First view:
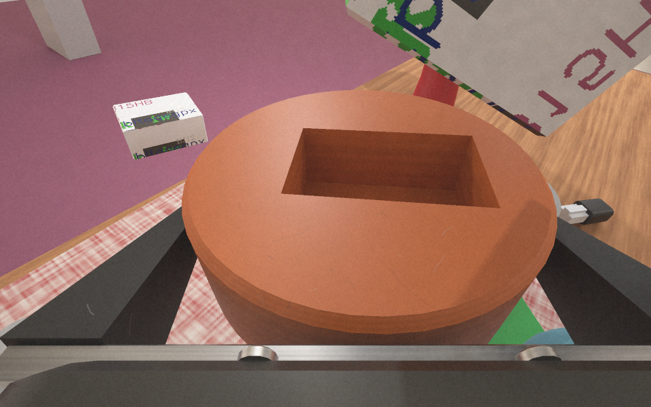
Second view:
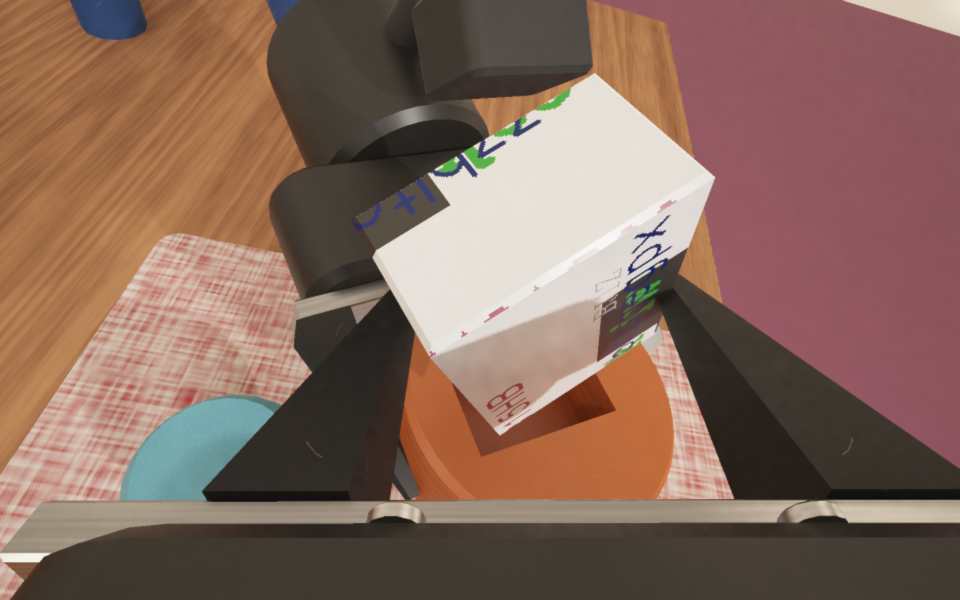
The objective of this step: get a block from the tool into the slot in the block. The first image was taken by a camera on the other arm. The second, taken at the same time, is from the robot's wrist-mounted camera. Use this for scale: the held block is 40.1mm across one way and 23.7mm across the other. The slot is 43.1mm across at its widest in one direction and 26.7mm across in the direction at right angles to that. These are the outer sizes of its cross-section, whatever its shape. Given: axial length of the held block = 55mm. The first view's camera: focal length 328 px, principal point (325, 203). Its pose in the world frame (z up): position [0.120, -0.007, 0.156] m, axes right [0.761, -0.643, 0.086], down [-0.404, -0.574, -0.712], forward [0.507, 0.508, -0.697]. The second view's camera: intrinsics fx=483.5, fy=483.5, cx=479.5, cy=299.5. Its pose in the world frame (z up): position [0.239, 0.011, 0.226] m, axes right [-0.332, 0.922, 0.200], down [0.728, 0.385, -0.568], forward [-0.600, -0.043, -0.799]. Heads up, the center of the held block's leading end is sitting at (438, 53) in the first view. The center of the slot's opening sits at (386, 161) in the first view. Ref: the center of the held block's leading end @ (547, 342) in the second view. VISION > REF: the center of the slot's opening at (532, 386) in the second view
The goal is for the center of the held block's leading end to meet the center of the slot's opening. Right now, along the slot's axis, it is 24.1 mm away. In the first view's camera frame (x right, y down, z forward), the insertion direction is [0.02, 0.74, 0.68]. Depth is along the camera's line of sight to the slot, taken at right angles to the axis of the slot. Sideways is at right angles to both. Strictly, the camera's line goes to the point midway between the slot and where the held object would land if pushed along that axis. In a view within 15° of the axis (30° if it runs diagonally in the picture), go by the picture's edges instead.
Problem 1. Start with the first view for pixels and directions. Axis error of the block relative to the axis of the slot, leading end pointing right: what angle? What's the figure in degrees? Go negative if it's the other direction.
-30

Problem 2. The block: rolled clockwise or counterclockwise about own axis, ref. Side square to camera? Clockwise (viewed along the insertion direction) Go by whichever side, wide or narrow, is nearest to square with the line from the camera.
counterclockwise

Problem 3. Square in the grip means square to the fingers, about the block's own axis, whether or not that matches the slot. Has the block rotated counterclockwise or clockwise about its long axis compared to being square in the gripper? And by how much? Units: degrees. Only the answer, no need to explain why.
counterclockwise, 31°

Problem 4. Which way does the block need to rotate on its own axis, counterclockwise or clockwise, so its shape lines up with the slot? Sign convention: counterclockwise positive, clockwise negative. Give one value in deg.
-8
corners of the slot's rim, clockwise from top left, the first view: (303, 128), (472, 135), (500, 208), (280, 193)
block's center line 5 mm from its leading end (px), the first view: (459, 26)
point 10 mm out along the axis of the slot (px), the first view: (391, 122)
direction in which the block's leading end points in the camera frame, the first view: [-0.49, 0.60, 0.63]
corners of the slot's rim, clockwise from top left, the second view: (442, 360), (571, 330), (616, 410), (481, 457)
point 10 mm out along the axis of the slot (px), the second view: (547, 368)
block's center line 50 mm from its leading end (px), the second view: (524, 216)
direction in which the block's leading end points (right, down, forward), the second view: [0.19, 0.42, 0.89]
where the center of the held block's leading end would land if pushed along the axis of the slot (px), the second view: (510, 388)
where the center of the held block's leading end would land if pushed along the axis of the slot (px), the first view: (415, 165)

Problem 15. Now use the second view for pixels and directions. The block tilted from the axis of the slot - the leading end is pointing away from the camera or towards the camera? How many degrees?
away, 28°

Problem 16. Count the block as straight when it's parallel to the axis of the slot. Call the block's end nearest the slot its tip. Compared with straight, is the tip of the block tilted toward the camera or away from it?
The tip is tilted 28° away from the camera.
